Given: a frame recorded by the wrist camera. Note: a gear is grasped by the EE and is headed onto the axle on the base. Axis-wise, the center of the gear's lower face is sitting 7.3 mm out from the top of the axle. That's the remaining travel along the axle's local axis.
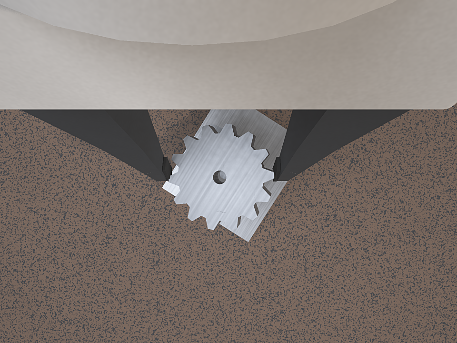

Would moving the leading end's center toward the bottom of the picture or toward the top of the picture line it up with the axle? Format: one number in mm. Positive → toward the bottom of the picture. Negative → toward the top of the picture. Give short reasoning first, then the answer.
Leading end at (224, 175), axle at (224, 173)
Gap along the axis ≈ 7.3 mm
Pushed straight on, it lands at (224, 175)
Its miss has a component of 1.1 px toward the bottom of the picture
Scale that way ≈ 1.84 px/mm
Offset = 1.1 / 1.84 = 0.6 mm
So: -0.6

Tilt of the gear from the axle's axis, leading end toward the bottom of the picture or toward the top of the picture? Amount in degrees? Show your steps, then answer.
Leading end at (224, 175)
10 mm back along its center line: (220, 177)
If it were straight, that would be at (223, 177)
The difference has a component of 0.1 px toward the bottom of the picture
At about 2.03 px/mm, that's 0.1 / 2.03 = 0.0 mm
Its tail end leans asin(0.0 / 10) = 0° that way
So: 0°

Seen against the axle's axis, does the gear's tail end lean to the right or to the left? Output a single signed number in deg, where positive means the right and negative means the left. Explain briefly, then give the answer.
Leading end at (224, 175)
10 mm back along its center line: (220, 177)
If it were straight, that would be at (223, 177)
The difference has a component of 3.6 px to the left
At about 2.03 px/mm, that's 3.6 / 2.03 = 1.8 mm
Its tail end leans asin(1.8 / 10) = 10° that way, so its leading end points to the right
So: -10

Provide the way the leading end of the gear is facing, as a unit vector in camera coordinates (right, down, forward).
[0.18, -0.05, 0.98]

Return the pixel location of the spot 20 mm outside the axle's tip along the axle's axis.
(224, 176)

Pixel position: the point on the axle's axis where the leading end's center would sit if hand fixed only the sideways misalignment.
(224, 174)
